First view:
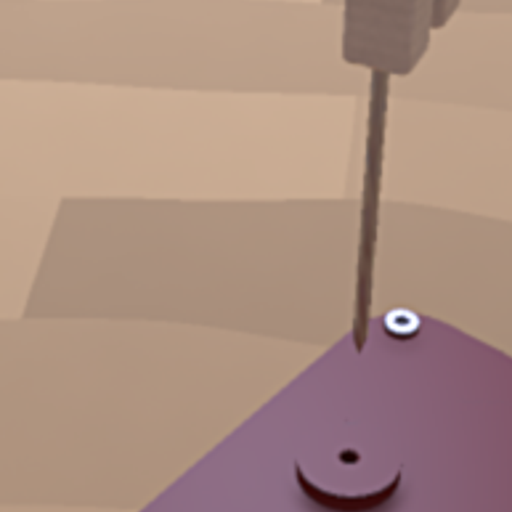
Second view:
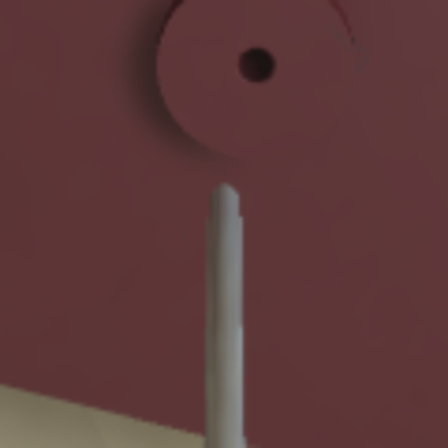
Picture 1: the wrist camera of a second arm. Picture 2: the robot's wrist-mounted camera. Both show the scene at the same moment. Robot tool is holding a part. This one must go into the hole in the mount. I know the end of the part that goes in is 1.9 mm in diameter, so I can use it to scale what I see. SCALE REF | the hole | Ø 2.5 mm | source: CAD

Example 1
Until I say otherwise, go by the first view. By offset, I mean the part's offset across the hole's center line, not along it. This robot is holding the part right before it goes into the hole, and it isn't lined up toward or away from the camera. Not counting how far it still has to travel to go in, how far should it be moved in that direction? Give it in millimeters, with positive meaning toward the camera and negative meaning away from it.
-2.4 mm

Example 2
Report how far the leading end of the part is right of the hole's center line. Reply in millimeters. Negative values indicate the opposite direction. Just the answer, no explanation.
0.2

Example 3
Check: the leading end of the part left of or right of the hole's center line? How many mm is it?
0.2 mm right

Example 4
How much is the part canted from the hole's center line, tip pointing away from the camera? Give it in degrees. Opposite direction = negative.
0
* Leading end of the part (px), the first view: [358, 353]
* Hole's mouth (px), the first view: [349, 456]
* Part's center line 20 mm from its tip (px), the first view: [369, 219]
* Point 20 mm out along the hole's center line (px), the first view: [358, 342]
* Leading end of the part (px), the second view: [224, 184]
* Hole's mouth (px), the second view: [255, 66]
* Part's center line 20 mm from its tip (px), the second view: [224, 321]
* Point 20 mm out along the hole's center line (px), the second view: [260, 169]
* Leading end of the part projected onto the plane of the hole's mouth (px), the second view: [224, 78]
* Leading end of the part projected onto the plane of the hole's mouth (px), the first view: [349, 470]

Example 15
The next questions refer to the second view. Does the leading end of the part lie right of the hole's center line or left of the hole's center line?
Left
